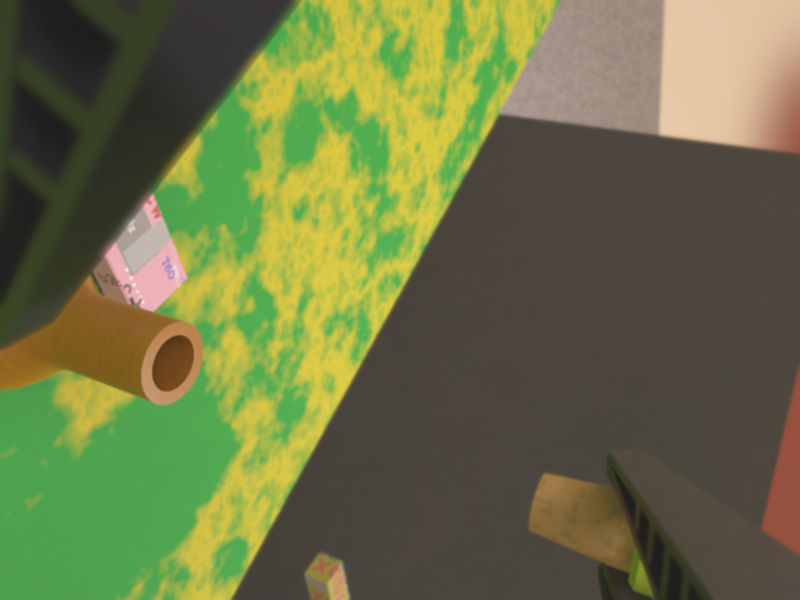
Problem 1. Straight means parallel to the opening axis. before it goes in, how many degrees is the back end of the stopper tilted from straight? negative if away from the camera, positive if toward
-3°

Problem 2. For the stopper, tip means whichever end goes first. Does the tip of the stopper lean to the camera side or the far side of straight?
It leans to the camera side, by 3°.

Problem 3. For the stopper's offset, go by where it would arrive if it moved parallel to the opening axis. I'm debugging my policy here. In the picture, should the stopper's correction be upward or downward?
Upward

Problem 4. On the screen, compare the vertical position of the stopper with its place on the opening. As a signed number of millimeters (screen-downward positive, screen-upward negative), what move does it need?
-2.0 mm

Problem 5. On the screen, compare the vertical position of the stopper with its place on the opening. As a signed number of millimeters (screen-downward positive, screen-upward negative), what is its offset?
+2.0 mm

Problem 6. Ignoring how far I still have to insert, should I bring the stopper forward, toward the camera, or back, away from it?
I should bring it back.

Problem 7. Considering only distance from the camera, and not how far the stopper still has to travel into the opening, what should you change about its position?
Move it farther from the camera

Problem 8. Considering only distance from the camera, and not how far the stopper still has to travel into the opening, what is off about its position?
It is too close to the camera
